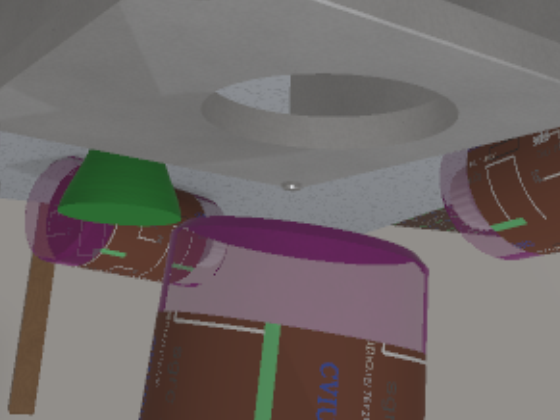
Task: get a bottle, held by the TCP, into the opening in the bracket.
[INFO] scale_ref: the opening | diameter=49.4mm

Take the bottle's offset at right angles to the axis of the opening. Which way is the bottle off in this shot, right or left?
It's off to the left.
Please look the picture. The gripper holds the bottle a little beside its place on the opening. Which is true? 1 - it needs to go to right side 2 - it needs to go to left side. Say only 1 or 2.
1
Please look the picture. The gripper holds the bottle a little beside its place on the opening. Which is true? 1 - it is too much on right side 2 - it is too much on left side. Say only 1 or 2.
2
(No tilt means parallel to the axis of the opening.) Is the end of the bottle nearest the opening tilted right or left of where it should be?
right
